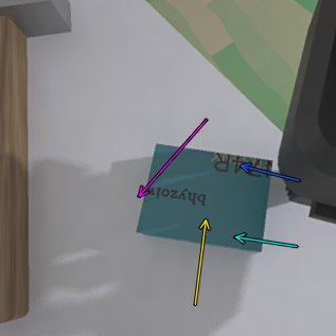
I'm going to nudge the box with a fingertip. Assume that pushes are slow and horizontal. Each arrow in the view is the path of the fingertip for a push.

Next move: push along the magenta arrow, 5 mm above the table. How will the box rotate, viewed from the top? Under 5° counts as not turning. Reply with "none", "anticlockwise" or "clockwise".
anticlockwise
